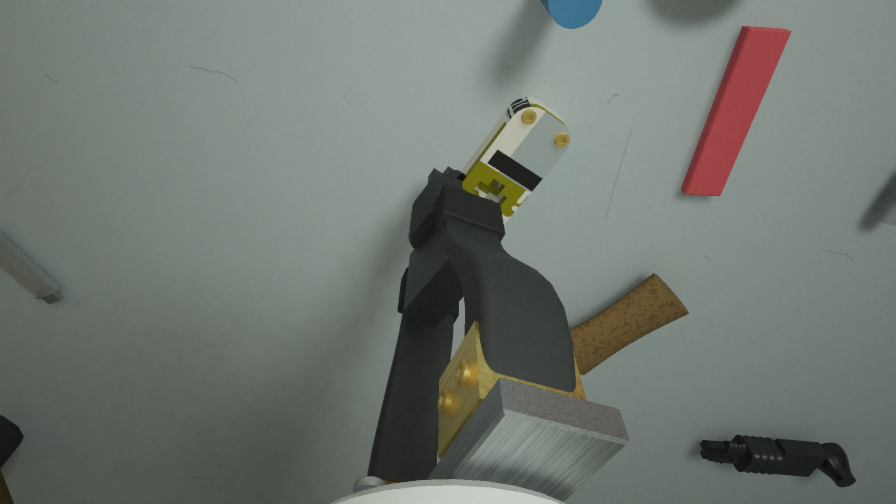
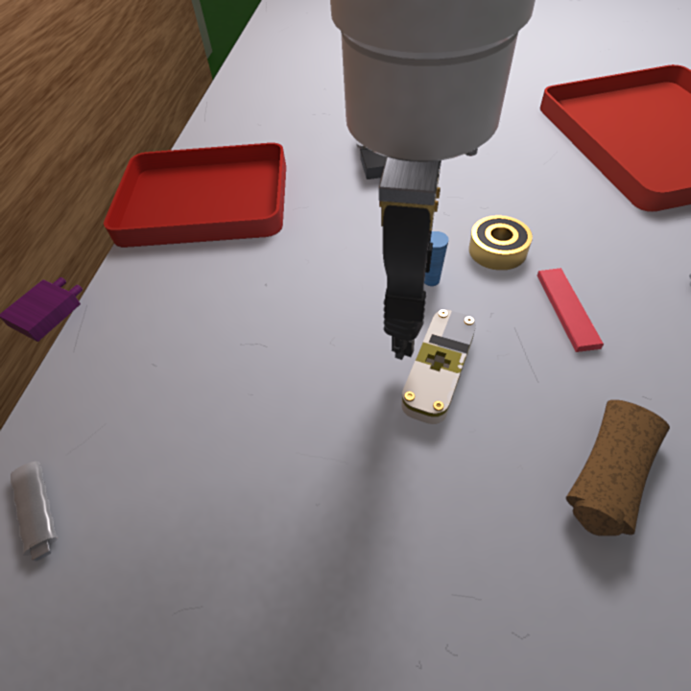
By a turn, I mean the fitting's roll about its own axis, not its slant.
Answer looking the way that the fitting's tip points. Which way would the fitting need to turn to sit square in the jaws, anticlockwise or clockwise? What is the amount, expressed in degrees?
14° anticlockwise
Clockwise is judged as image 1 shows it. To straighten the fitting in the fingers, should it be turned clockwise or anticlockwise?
Anticlockwise
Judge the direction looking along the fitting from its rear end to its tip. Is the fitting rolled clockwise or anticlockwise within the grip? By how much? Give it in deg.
14° clockwise
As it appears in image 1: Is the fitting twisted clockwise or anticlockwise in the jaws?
Clockwise
